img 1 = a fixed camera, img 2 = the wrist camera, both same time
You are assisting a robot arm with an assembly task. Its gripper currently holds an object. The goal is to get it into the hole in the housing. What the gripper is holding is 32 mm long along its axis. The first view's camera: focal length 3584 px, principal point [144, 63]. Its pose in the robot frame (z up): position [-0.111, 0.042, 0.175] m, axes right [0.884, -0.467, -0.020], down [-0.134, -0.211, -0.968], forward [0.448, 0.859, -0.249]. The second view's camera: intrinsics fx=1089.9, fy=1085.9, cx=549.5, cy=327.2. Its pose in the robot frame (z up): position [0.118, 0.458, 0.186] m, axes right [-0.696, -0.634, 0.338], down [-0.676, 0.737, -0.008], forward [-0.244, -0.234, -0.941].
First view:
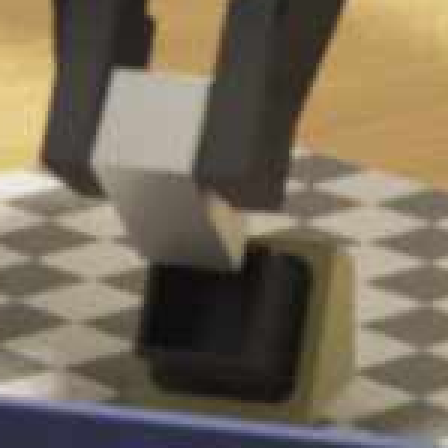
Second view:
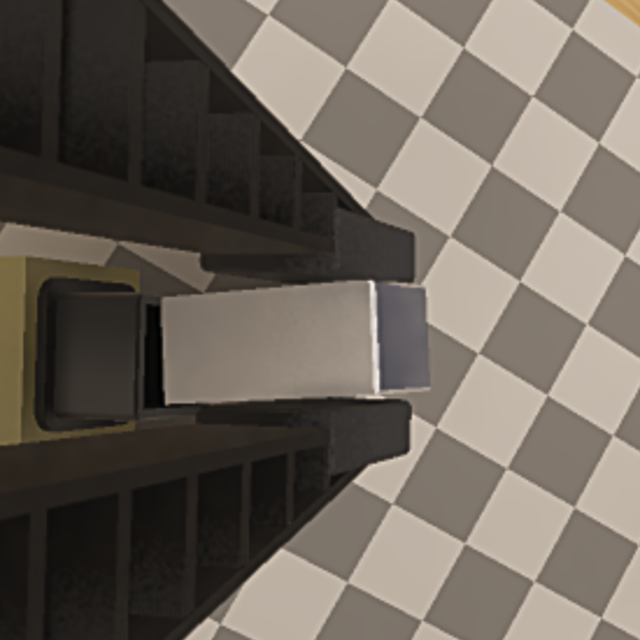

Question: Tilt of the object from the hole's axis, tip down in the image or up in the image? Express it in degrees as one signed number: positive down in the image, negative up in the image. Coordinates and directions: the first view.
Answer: 9

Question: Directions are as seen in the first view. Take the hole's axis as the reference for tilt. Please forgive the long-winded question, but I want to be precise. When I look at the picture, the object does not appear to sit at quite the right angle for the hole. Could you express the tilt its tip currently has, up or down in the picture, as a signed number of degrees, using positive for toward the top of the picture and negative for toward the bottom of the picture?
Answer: -9°

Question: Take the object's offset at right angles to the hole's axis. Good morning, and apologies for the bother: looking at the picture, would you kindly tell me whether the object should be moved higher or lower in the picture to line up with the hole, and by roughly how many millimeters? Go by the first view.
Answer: Lower, by 9 mm

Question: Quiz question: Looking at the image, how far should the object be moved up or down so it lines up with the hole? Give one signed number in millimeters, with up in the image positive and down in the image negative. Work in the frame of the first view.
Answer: -9 mm

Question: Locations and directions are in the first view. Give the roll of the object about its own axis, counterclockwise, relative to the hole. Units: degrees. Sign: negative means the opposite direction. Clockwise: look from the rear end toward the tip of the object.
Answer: 0

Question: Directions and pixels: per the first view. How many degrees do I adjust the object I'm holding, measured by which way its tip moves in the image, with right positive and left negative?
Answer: 6°
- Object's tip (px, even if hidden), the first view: [200, 221]
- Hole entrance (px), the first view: [202, 299]
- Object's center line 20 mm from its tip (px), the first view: [170, 158]
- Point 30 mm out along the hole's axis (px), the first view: [132, 243]
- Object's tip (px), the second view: [196, 350]
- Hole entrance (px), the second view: [173, 356]
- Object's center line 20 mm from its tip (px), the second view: [322, 342]
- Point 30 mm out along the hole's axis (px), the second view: [369, 361]
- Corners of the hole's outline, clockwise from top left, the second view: [145, 303], [201, 308], [198, 404], [142, 409]
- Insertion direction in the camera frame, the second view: [-0.98, -0.02, 0.21]
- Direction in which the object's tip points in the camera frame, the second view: [-0.93, 0.06, 0.37]
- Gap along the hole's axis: 9 mm
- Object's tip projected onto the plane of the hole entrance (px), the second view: [137, 349]
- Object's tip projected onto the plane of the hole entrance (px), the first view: [219, 238]
